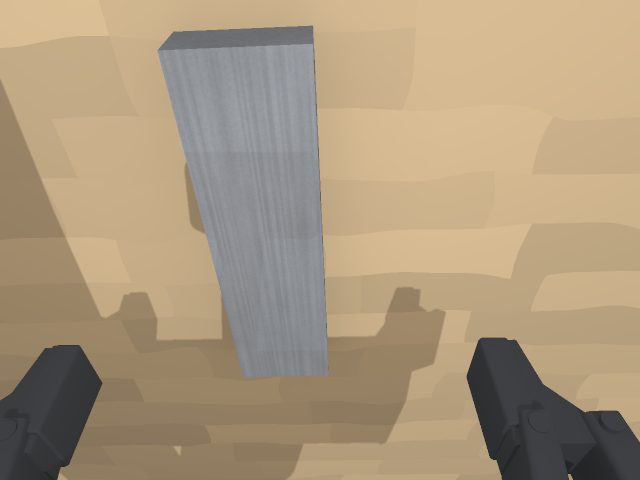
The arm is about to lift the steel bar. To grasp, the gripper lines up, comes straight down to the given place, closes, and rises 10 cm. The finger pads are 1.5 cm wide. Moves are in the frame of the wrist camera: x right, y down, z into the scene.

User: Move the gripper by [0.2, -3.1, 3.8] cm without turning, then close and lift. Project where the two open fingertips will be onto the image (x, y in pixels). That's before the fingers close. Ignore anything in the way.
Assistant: [152, 246] and [439, 240]

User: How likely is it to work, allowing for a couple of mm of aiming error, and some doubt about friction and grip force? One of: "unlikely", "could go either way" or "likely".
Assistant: likely
